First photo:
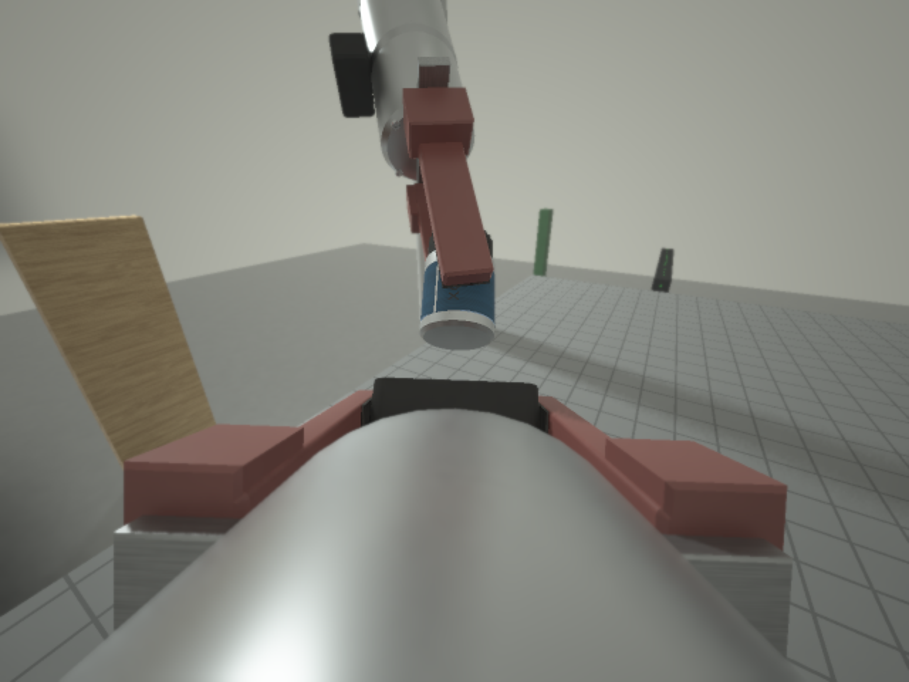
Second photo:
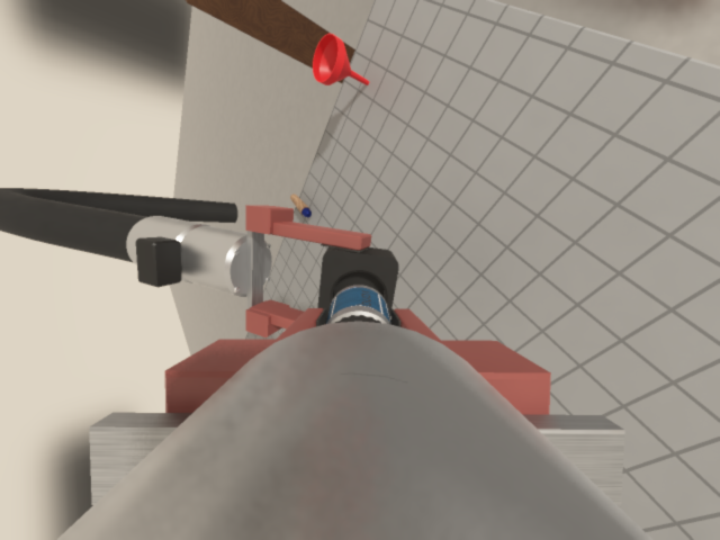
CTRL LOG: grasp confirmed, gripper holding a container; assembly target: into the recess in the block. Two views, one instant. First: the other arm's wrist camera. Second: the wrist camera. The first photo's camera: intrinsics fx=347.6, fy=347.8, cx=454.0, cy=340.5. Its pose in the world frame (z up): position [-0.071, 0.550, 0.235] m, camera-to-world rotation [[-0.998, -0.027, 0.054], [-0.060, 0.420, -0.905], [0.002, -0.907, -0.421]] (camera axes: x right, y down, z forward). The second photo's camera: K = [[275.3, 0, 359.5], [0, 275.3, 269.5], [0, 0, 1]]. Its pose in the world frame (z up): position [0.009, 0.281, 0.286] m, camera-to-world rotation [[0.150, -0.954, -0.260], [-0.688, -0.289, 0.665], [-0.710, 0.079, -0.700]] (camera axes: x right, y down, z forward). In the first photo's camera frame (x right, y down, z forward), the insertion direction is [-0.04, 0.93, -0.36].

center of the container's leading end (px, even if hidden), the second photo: [358, 311]
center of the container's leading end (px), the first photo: [456, 339]
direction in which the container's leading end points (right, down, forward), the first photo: [-0.04, 0.93, -0.36]
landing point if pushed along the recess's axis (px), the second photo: [358, 295]
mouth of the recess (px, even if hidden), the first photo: [458, 396]
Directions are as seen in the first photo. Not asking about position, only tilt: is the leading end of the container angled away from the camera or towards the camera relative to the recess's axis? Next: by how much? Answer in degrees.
0°
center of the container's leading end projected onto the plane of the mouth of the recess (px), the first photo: [454, 396]
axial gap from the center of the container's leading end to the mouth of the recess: 28 mm
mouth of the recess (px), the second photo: [359, 298]
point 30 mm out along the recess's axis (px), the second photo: [358, 314]
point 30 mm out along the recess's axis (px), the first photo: [460, 336]
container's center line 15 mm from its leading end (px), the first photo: [458, 311]
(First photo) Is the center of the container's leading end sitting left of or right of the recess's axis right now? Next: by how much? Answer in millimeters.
2 mm left
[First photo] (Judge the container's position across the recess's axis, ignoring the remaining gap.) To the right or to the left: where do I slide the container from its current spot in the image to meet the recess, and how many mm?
To the right, 2 mm
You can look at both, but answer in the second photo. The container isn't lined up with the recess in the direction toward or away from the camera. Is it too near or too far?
Too near
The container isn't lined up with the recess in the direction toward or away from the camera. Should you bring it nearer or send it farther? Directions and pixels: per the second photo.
Farther
